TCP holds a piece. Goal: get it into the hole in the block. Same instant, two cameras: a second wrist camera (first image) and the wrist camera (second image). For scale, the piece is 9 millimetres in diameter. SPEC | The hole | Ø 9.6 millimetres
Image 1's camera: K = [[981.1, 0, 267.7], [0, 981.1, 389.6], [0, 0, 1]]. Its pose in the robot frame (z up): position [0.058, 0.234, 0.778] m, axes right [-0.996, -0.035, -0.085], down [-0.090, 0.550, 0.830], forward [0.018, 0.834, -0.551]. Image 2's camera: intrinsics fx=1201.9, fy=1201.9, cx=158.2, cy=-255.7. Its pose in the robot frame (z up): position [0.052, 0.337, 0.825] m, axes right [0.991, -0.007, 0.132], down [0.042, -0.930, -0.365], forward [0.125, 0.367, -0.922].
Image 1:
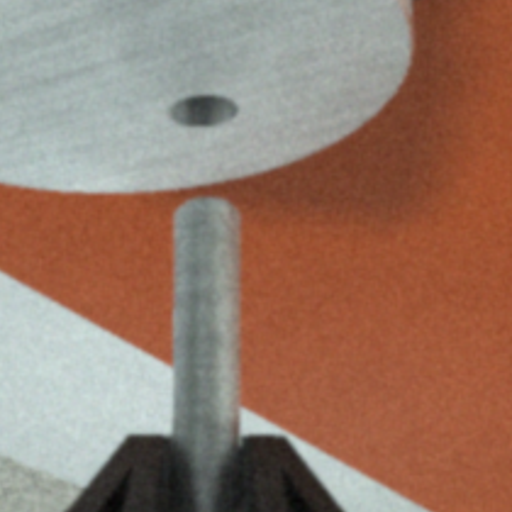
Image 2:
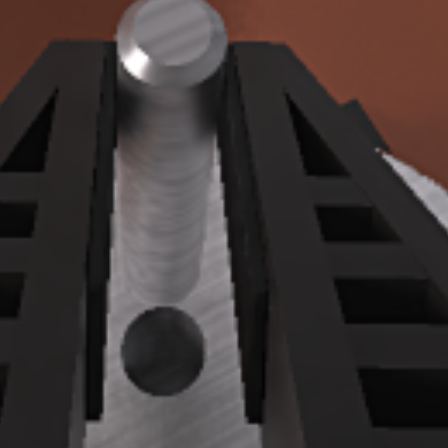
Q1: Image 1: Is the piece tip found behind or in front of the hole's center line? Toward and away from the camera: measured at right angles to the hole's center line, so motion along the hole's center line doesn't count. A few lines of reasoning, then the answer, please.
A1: Image 1: tip at (207, 205), hole at (203, 111)
Image 2: tip at (159, 268), hole at (163, 350)
Let g be the gap along the axis, d the offset away from image 1's camera, and s the offset to the right in image 1
s ≈ -0.4 mm
In image 1 it looks 12.4 mm out along the axis: 0.9 g + 0.43 d = 12.4
In image 2 it looks 7.9 mm out along the axis: 0.32 g + 0.94 d + 0.14 s = 7.9
Solving: g = 11.6 mm, d = 4.5 mm
Answer: behind
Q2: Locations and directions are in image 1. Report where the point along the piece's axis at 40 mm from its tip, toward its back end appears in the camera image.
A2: (206, 499)
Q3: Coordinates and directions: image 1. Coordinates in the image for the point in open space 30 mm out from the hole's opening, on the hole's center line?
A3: (221, 329)
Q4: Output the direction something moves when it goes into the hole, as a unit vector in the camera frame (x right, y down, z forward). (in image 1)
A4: [-0.09, -0.98, 0.16]
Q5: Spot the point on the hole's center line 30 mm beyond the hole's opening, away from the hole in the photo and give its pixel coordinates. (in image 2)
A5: (144, 237)
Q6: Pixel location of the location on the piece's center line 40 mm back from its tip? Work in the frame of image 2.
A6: (169, 80)
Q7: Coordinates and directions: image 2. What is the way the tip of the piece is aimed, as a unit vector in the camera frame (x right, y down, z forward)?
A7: [-0.02, 0.71, 0.71]
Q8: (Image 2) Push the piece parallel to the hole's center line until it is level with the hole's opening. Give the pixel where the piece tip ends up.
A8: (165, 309)
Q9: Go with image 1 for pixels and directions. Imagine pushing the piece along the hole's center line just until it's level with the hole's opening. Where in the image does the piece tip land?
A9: (201, 126)
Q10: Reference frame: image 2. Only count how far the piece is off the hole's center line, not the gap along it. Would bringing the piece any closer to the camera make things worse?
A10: No
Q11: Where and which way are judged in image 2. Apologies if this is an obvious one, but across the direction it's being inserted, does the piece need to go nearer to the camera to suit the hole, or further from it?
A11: nearer
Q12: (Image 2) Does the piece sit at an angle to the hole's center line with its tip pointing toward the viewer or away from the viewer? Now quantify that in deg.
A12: away, 1°
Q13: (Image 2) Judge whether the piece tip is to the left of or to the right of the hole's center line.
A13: right
